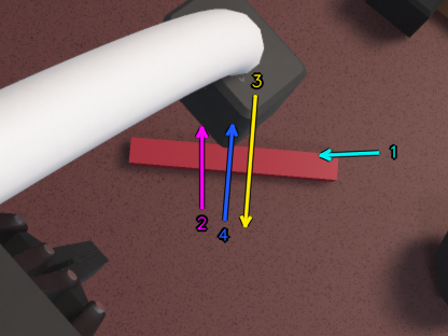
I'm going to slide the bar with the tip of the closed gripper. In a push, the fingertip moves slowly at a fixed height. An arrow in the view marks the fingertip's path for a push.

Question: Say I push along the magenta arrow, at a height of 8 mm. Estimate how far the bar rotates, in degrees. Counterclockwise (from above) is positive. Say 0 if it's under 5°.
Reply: -27
